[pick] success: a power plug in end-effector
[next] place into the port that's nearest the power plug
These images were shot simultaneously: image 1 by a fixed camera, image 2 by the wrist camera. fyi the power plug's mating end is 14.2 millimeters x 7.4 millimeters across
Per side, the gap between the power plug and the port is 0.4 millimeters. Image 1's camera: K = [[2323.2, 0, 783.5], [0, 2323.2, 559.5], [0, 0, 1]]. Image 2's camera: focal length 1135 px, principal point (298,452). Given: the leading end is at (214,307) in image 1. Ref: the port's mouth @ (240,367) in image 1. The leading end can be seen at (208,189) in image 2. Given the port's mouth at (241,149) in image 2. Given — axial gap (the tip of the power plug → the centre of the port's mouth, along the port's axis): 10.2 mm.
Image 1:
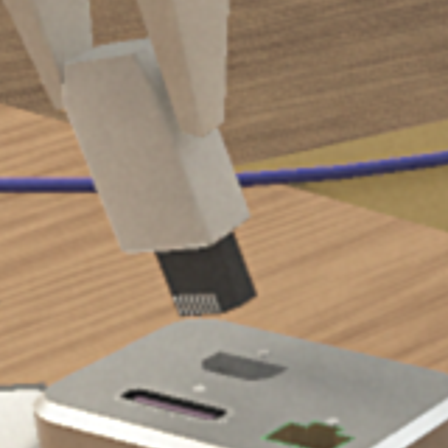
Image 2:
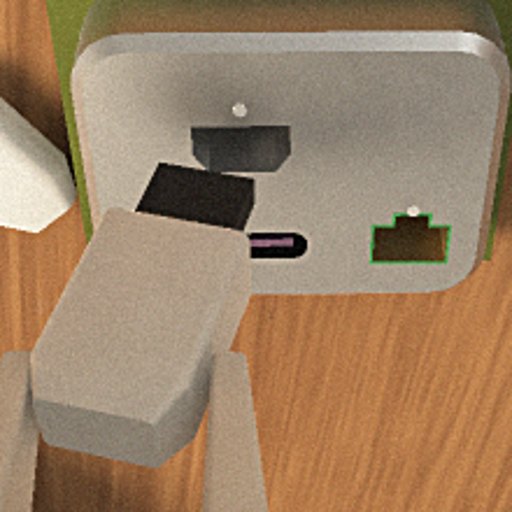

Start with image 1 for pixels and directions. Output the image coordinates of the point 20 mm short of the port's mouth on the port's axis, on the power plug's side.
(232,259)
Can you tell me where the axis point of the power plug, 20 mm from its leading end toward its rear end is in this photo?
(172,199)
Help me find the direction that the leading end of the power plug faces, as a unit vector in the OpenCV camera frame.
[0.25, 0.87, 0.43]
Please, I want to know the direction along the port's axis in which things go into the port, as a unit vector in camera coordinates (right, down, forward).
[-0.04, 0.88, 0.47]
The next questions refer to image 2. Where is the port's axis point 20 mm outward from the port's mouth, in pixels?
(239,230)
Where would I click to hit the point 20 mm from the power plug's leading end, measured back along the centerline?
(165,284)
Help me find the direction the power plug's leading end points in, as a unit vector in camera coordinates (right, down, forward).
[0.25, -0.78, 0.57]
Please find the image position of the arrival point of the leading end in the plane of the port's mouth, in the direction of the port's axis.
(211,149)
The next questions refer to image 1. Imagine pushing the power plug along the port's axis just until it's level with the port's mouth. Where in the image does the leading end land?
(218,362)
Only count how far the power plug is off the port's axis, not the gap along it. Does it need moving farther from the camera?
No.
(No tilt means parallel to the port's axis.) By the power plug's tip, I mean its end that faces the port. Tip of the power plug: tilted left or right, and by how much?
Right by 16°
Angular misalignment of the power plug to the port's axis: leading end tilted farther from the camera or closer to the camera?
Closer
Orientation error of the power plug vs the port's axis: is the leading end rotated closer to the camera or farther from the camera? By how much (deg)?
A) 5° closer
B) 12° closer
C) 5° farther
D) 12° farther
A
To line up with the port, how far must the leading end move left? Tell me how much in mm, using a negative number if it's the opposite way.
-3.6
